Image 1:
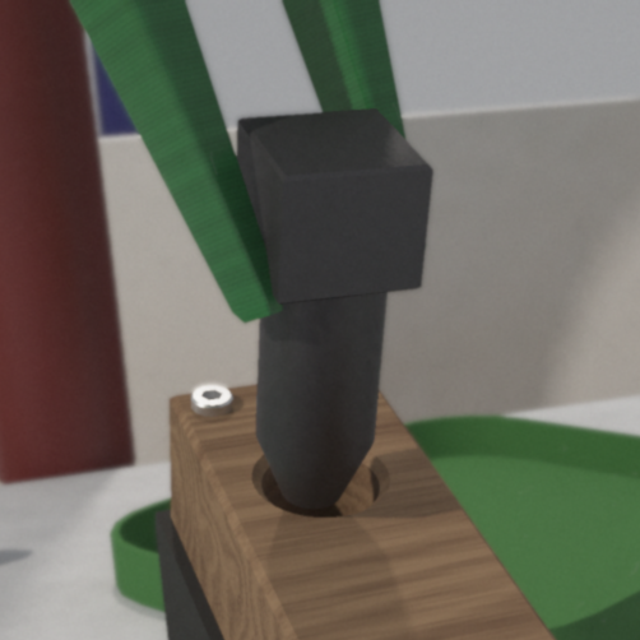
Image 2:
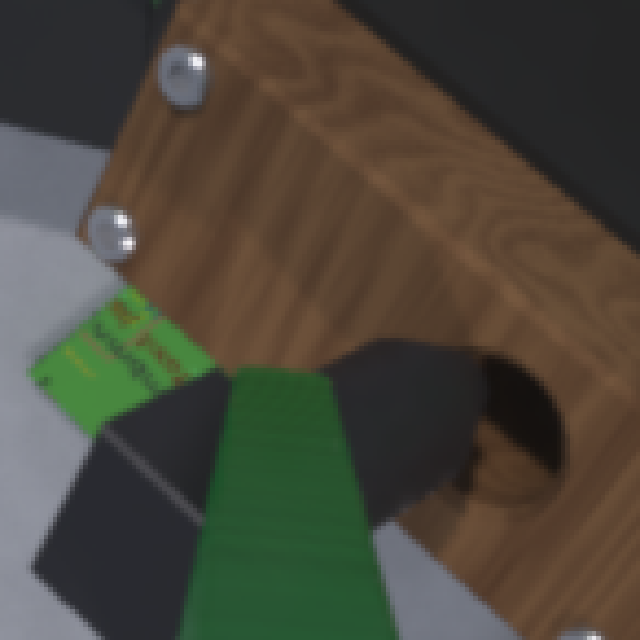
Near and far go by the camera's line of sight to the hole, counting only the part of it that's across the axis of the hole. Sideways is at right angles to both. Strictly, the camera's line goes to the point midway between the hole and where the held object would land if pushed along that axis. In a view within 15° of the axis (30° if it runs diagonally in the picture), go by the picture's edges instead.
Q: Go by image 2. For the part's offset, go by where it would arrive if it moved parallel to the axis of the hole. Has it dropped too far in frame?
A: No
